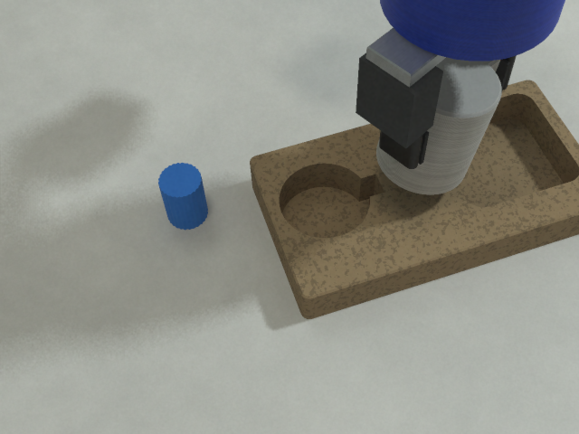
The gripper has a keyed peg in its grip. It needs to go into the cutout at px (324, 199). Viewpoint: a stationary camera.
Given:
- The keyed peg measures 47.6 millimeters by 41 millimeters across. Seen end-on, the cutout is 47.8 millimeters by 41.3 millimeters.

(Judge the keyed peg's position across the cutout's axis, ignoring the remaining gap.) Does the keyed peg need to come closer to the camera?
Yes.

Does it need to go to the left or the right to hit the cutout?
left

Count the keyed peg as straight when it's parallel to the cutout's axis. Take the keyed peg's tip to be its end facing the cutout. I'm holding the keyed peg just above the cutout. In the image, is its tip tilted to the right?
No

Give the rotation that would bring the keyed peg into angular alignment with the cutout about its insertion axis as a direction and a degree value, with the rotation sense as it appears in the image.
clockwise 26 deg

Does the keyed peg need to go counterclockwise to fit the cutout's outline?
No

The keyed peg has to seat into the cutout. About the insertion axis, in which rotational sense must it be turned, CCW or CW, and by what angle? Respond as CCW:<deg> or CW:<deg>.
CW:26

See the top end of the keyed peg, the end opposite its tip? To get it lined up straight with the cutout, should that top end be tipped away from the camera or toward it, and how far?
Toward the camera, 4 degrees.

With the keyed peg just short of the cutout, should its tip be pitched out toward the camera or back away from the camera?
Back away from the camera
